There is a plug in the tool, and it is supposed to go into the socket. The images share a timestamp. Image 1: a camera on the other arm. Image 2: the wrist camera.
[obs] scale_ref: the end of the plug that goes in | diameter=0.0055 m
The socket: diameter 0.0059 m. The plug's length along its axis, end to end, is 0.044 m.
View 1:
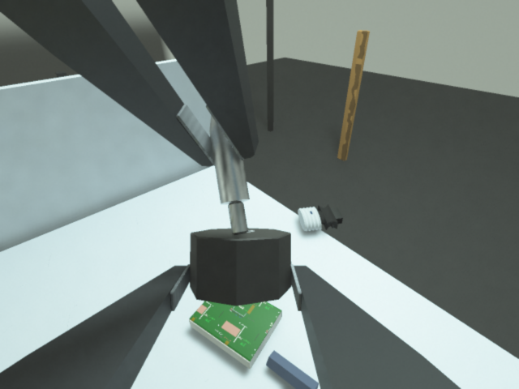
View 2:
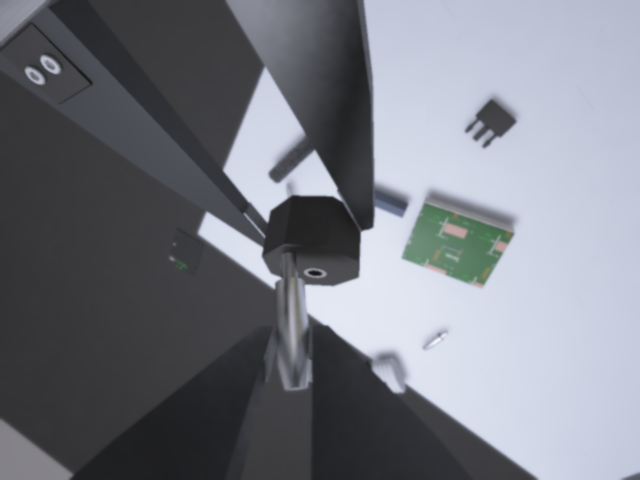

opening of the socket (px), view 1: (243,231)
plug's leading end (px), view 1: (240,234)
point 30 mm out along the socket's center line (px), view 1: (243,157)
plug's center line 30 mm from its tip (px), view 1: (226,148)
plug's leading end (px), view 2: (288,254)
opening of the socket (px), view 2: (315,273)
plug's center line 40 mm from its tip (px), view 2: (295,375)
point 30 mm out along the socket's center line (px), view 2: (307,351)
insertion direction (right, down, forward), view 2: [0.09, -0.87, 0.48]
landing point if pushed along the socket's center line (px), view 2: (288,251)
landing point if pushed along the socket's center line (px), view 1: (240,237)
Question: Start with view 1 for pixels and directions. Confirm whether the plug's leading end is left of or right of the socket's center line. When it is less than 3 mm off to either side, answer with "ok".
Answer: ok
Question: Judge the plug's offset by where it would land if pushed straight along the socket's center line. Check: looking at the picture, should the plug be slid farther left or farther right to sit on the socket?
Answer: Farther right
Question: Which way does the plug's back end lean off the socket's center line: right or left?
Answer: left
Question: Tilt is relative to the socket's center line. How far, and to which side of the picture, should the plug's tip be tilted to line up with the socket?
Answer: 9° to the left
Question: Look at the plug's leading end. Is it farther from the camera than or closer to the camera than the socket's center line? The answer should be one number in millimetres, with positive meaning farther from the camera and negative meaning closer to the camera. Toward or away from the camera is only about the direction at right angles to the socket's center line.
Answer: -19.7
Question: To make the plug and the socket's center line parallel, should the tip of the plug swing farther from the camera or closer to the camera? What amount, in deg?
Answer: farther, 5°
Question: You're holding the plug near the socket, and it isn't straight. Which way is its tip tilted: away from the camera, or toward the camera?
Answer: toward
